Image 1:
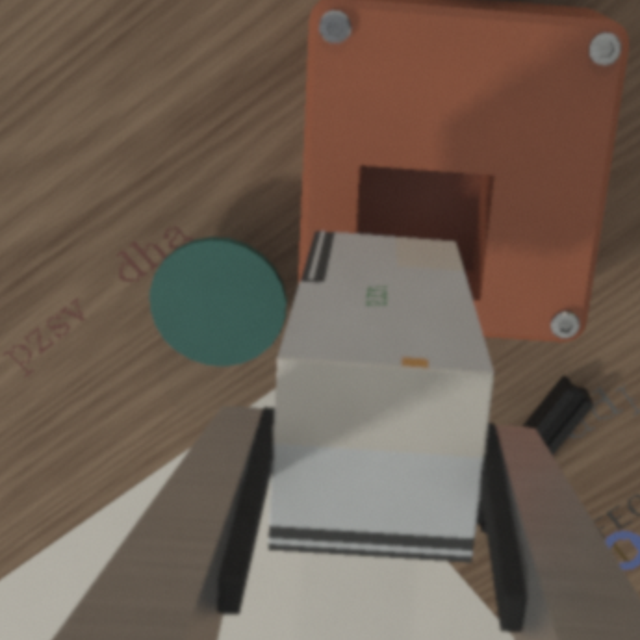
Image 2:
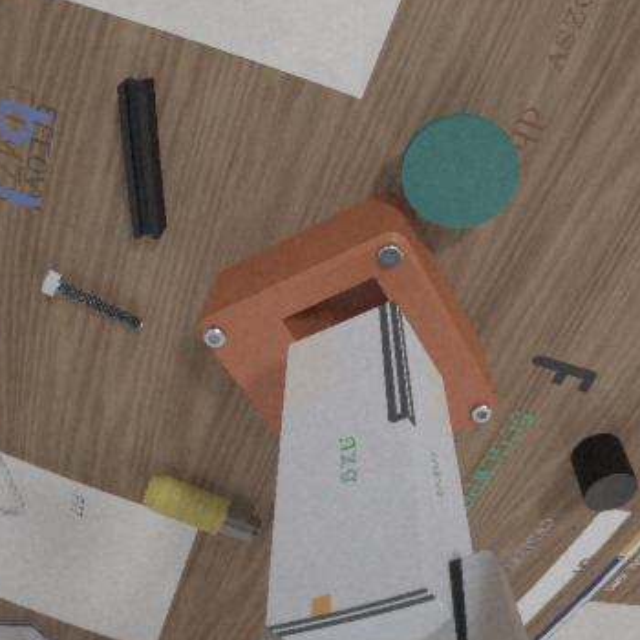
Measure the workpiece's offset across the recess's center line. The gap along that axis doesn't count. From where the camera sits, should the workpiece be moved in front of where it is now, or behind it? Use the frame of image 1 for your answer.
in front
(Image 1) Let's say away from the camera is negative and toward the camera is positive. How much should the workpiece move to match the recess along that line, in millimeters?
+6.3 mm
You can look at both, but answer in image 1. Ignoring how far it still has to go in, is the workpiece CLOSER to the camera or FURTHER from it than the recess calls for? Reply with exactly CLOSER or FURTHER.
FURTHER
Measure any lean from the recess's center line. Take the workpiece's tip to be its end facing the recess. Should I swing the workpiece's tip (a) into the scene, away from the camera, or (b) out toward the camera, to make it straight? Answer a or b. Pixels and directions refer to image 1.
b
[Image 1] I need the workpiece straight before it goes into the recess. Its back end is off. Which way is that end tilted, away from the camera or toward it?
Toward the camera.
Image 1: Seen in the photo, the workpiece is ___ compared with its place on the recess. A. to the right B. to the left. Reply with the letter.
B
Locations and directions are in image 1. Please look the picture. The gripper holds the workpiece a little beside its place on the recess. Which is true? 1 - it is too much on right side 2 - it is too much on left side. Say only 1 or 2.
2
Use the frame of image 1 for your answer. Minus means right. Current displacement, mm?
8.8 mm
